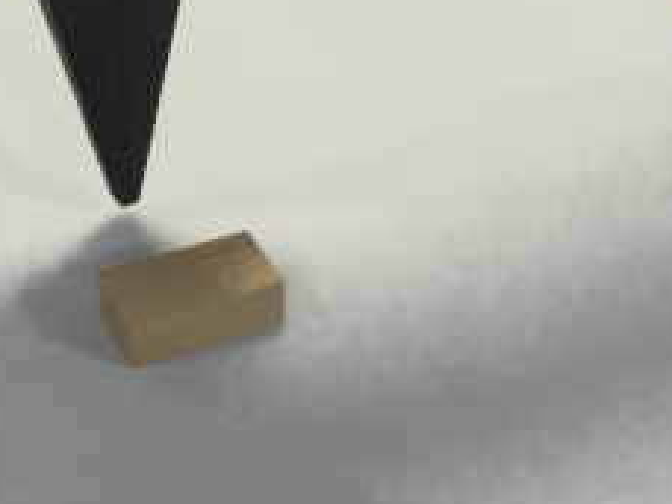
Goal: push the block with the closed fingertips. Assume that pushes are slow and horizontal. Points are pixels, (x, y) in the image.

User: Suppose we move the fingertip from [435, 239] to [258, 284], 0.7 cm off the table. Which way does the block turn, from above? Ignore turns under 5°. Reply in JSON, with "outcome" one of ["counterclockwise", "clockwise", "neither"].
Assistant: {"outcome": "neither"}
